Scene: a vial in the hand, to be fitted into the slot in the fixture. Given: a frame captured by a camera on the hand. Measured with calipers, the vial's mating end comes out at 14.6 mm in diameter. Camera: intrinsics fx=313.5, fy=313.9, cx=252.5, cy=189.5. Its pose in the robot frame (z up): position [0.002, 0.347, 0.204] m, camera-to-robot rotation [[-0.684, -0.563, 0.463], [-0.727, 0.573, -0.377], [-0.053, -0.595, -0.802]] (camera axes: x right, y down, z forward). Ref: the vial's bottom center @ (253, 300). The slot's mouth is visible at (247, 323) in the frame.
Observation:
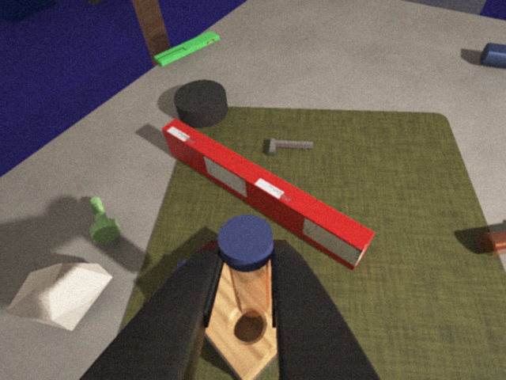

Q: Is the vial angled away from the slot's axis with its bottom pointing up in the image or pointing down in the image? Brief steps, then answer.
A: Bottom at (253, 300)
30 mm back along its center line: (248, 264)
If it were straight, that would be at (248, 274)
The difference has a component of 10.0 px up in the image
At about 2.7 px/mm, that's 10.0 / 2.7 = 3.7 mm
Its tail end leans asin(3.7 / 30) = 7° that way, so its bottom points down in the image
=> Down

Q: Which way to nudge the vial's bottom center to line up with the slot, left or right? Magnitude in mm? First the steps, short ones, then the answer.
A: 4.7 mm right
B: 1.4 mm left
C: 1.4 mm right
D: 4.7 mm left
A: Bottom at (253, 300), slot at (247, 323)
Gap along the axis ≈ 32.5 mm
Pushed straight in, it lands at (256, 320)
Its miss has a component of 9.3 px right
Scale that way ≈ 1.96 px/mm
Offset = 9.3 / 1.96 = 4.7 mm
=> D

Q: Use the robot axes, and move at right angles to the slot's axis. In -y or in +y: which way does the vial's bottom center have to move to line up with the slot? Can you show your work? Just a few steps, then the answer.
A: Move right ≈ -4.7 mm, along [-0.69, -0.73, 0.00]
Move down in the image ≈ 1.3 mm, along [-0.73, 0.69, 0.00]
y: -4.7 × -0.73 + 1.3 × 0.69 = 4.3 mm
=> +y

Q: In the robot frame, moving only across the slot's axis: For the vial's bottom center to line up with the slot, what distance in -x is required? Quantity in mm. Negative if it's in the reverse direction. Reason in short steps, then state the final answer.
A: Move right ≈ -4.7 mm, along [-0.69, -0.73, 0.00]
Move down in the image ≈ 1.3 mm, along [-0.73, 0.69, 0.00]
x: -4.7 × -0.69 + 1.3 × -0.73 = 2.3 mm
=> -2.3

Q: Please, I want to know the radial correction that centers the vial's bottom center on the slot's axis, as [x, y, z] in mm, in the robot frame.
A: [2.3, 4.3, 0.0]

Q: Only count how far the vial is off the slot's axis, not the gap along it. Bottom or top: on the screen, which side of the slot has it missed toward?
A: top

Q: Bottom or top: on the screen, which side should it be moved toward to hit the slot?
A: bottom

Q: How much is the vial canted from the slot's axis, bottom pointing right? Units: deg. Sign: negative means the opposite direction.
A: 0
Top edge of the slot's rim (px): (247, 306)
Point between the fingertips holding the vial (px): (248, 245)
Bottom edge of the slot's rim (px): (247, 341)
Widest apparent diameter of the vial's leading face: 31 px
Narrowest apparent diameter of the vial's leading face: 29 px
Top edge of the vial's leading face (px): (253, 286)
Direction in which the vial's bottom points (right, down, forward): [0.05, 0.69, 0.72]
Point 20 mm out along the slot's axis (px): (244, 312)
